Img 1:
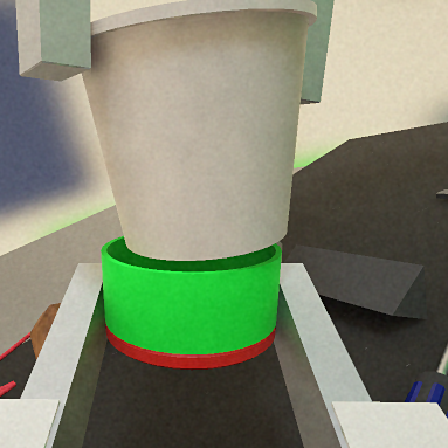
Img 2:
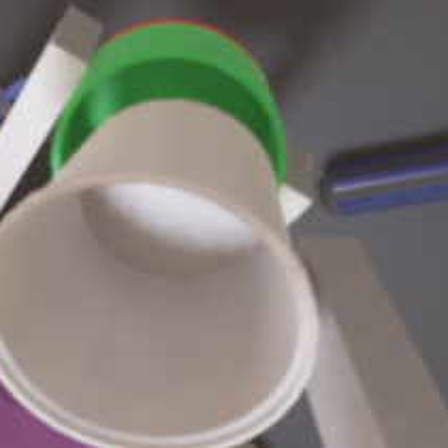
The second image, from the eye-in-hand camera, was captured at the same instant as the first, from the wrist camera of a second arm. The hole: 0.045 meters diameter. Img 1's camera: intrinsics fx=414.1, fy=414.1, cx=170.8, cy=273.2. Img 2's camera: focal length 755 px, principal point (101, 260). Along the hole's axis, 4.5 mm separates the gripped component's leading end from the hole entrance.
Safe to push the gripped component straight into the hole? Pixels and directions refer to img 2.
No. Tilt the gripped component's tail end 6.6° right, pivoting on its leading end. Shift the gripped component 4.8 mm towards the camera. Then guide it straight in.

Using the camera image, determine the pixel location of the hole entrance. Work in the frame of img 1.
(190, 246)

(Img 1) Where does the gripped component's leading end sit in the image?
(204, 233)

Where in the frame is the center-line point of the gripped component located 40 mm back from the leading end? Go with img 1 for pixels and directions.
(191, 61)

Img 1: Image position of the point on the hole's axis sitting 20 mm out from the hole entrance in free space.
(191, 170)

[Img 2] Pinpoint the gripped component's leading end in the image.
(173, 196)

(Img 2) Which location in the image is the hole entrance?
(167, 165)

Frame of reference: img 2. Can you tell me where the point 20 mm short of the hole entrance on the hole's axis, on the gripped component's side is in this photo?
(166, 211)

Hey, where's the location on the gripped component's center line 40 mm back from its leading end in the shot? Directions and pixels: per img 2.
(144, 308)

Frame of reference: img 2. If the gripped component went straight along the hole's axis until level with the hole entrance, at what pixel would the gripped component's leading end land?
(173, 186)

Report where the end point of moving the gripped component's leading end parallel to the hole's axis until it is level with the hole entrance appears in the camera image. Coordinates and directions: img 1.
(204, 249)
